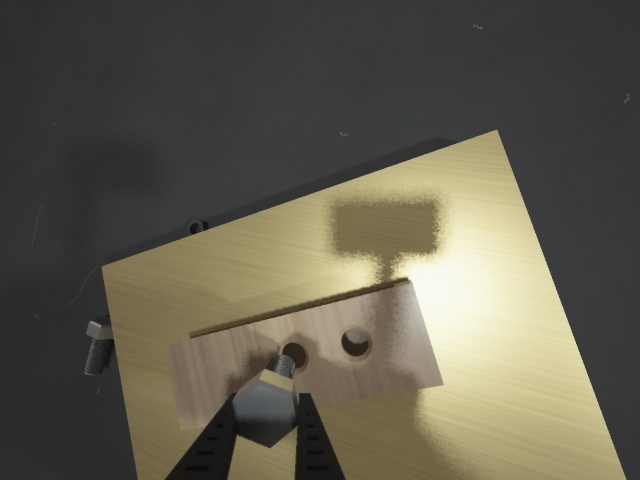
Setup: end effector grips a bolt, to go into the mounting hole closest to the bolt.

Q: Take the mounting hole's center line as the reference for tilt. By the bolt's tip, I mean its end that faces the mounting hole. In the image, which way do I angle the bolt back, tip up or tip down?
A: Tip down
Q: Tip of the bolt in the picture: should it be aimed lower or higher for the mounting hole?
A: lower
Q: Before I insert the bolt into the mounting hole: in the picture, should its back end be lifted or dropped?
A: Lifted
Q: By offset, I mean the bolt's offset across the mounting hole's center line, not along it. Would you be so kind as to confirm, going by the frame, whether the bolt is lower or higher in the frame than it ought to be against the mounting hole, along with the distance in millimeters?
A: Lower, 1.0 mm
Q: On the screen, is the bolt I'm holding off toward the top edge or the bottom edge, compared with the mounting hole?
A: bottom
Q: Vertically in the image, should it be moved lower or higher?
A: Higher
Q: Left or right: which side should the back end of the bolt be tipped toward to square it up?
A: Left
